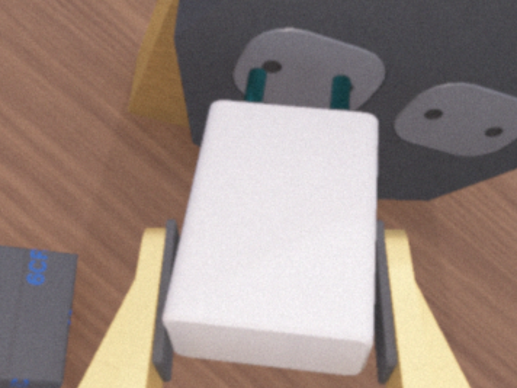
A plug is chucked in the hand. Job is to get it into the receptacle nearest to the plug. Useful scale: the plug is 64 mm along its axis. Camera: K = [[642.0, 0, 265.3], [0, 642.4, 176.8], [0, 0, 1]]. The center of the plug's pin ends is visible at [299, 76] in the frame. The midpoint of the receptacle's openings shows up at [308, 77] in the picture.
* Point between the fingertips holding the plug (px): [274, 233]
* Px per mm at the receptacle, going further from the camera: 2.7
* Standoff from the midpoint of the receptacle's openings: 4.6 mm
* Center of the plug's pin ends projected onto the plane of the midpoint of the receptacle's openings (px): [299, 60]
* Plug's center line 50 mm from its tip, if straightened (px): [298, 286]
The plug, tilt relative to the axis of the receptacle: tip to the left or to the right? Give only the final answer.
Right
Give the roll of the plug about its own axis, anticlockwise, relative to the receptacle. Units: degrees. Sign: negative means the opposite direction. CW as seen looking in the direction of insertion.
23
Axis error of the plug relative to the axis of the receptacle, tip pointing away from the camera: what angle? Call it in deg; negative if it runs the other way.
6
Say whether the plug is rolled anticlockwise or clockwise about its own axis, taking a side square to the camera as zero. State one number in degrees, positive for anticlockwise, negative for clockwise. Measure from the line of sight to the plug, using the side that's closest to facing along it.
3
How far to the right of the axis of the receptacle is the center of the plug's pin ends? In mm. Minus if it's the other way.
-2.1
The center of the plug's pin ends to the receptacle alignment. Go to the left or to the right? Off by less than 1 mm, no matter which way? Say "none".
Right
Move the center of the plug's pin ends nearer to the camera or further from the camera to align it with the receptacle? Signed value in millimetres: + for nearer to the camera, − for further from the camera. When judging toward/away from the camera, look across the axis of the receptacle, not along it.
-6.2
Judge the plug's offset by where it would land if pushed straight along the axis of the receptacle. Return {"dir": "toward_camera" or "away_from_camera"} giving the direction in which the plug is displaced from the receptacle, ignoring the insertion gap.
{"dir": "toward_camera"}
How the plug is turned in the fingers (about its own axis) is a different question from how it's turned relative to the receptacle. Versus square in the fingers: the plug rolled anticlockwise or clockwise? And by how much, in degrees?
0°
